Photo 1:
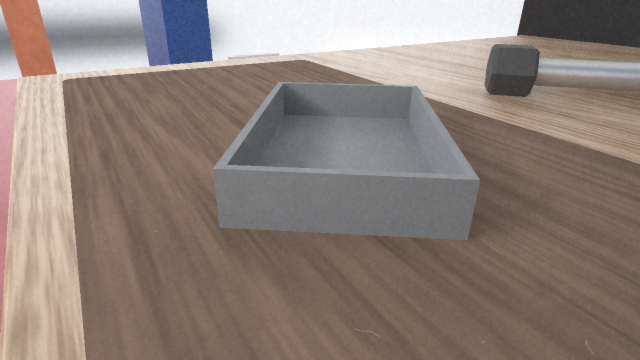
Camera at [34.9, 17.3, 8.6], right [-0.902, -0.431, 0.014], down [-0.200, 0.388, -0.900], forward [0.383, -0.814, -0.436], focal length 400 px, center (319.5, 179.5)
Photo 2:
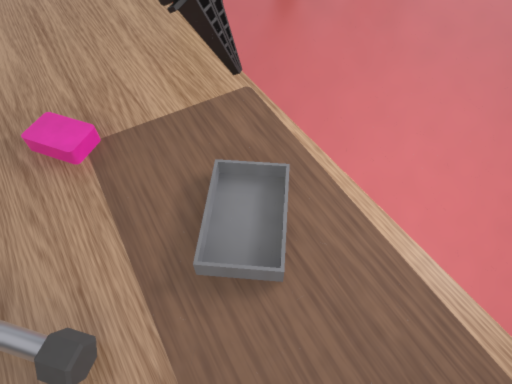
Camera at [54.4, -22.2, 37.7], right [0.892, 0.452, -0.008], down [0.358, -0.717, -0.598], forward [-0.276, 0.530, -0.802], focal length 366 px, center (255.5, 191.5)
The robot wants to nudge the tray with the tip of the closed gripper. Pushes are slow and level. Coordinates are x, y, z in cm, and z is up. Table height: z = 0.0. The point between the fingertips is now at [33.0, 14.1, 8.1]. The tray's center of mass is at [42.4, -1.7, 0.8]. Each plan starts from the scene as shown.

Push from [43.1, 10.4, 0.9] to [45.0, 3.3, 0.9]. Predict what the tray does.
It slides, and turns clockwise by about 10° (seen from above).

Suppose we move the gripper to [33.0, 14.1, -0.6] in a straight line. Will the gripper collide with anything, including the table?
Yes

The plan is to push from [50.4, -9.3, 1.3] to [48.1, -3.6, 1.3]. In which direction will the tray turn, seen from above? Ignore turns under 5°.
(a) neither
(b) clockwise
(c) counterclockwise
c

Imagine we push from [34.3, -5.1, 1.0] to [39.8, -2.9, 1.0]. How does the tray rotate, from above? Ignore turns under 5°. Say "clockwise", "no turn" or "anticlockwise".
no turn

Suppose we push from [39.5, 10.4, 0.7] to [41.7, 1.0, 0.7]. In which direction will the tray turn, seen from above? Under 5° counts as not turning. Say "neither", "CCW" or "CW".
neither

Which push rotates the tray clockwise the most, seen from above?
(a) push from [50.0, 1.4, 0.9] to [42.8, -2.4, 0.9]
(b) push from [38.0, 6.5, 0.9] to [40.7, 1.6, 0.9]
(a)

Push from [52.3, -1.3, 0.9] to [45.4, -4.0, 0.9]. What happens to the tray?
It slides, and turns clockwise by about 20° (seen from above).
